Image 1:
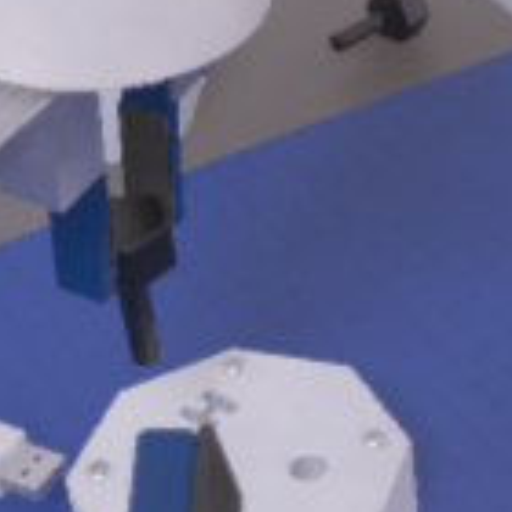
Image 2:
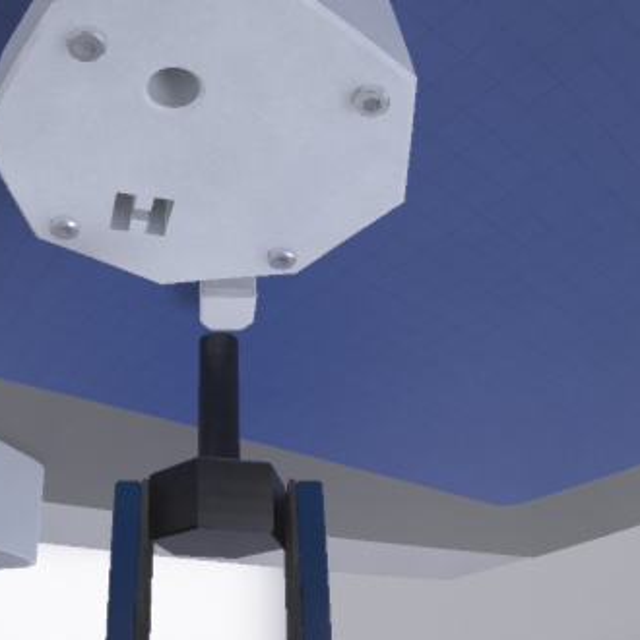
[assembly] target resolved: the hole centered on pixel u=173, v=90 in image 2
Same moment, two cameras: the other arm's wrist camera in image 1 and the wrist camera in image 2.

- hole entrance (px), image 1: (308, 464)
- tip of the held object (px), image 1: (146, 355)
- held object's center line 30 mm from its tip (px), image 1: (121, 236)
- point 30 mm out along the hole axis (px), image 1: (292, 355)
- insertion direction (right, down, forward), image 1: [0.02, 0.75, 0.66]
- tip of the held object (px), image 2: (218, 342)
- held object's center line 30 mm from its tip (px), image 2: (218, 521)
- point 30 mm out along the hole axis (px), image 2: (164, 243)
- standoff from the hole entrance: 25.6 mm
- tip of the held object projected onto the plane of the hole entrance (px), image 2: (218, 223)
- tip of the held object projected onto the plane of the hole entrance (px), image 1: (166, 447)
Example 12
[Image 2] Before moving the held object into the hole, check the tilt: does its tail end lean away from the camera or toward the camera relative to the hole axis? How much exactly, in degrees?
0°
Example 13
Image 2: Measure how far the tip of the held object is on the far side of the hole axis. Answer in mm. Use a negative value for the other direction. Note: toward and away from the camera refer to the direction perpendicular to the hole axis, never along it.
+30.8
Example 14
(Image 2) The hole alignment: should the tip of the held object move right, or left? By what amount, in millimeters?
left, 7.7 mm
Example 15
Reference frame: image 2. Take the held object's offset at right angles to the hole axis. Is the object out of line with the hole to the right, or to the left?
right
